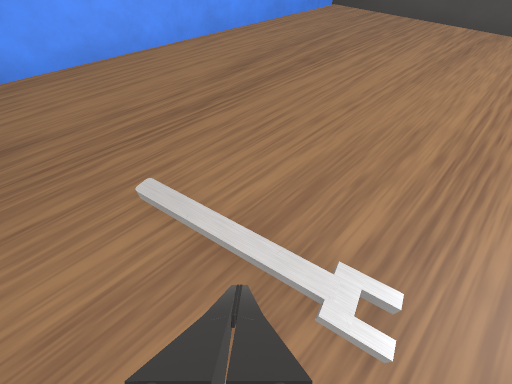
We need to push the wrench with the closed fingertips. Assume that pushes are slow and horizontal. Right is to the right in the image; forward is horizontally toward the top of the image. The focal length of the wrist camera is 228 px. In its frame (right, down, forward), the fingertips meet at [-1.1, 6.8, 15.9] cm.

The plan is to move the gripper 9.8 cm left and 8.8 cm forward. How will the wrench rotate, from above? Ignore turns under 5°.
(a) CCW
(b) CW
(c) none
c

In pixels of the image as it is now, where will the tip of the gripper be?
[140, 193]

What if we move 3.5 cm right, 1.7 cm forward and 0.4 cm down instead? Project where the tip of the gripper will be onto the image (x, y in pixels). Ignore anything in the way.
[286, 268]

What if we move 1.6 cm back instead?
[238, 315]
